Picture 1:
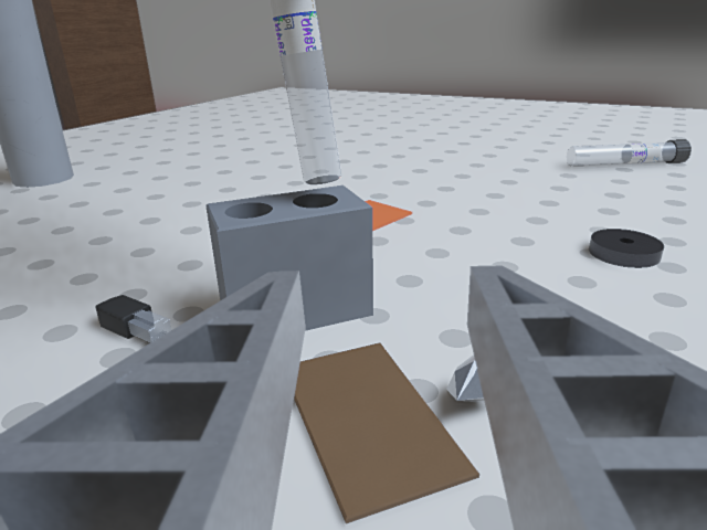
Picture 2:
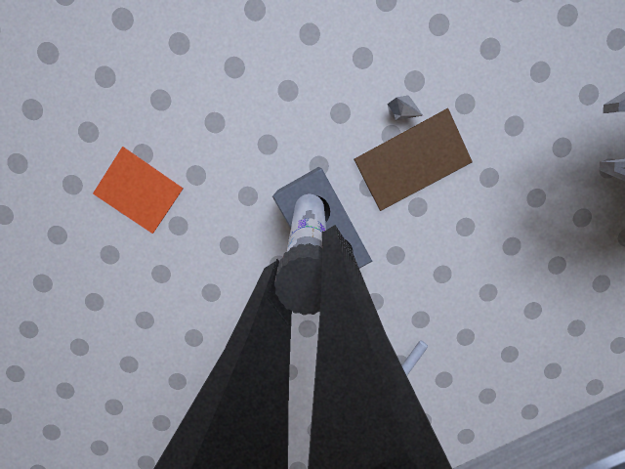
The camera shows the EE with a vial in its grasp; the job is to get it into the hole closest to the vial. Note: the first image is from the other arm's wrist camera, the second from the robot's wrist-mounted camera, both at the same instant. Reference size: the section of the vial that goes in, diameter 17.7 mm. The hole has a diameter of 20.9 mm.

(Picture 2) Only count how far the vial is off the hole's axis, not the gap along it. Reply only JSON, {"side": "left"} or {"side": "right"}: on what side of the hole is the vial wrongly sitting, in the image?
{"side": "left"}
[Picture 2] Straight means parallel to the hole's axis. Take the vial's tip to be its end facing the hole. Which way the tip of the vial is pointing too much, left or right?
It points too much to the right.
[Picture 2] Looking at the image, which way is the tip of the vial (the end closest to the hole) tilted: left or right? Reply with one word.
right
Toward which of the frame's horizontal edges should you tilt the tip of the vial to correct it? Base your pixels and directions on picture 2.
Toward the bottom edge
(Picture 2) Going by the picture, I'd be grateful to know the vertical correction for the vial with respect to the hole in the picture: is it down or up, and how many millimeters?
Down, 3.5 mm
